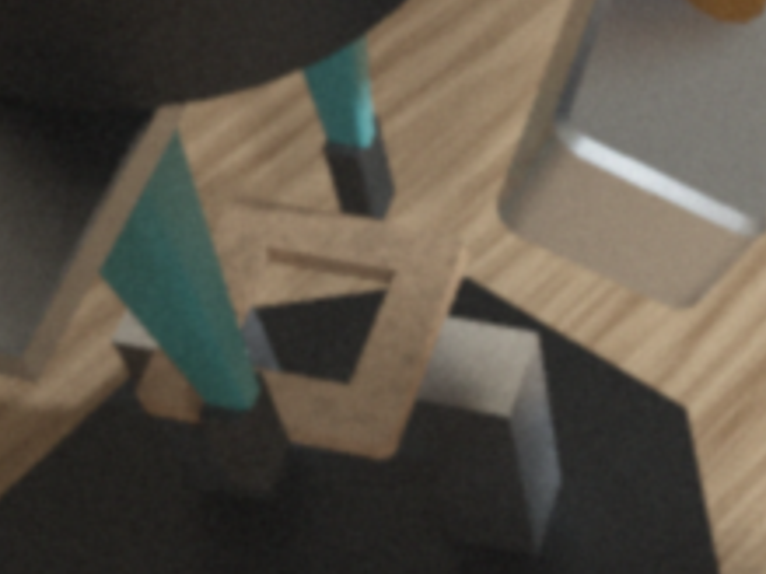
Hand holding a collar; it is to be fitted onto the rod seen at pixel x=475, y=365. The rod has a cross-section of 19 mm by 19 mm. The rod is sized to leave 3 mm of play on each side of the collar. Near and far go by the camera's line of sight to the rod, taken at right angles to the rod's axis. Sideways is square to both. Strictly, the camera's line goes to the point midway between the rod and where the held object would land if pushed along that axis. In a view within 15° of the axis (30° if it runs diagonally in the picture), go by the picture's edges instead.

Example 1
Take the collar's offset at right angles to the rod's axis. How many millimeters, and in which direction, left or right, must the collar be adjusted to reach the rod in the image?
26 mm, right

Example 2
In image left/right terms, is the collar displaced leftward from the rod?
Yes

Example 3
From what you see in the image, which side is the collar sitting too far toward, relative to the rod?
The left
